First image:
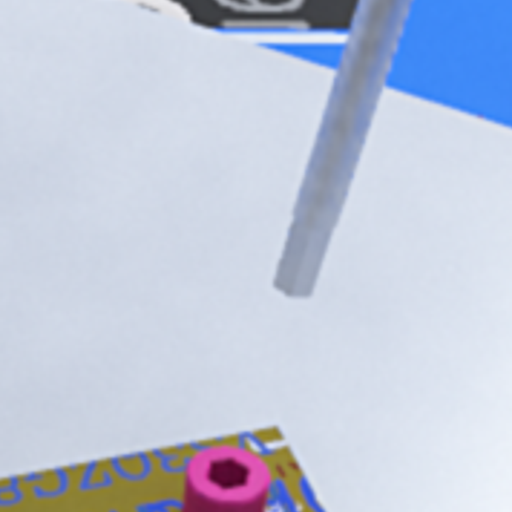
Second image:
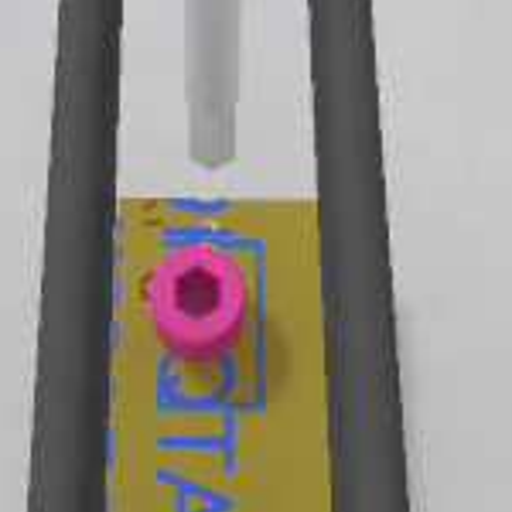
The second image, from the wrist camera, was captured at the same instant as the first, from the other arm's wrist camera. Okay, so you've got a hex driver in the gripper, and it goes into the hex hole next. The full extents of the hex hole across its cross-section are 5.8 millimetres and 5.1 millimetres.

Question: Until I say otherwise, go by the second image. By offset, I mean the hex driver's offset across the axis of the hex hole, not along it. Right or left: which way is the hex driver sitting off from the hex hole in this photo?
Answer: right
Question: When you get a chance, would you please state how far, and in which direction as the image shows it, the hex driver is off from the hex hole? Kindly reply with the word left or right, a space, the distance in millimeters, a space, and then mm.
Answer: right 2 mm
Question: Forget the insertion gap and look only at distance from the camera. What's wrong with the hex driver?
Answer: Too far from the camera.
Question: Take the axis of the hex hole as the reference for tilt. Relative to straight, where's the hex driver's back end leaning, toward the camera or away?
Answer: It's leaning away from the camera.
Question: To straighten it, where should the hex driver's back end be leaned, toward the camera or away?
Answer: It should be leaned toward the camera.
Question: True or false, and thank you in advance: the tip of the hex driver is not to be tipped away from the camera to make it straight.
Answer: False
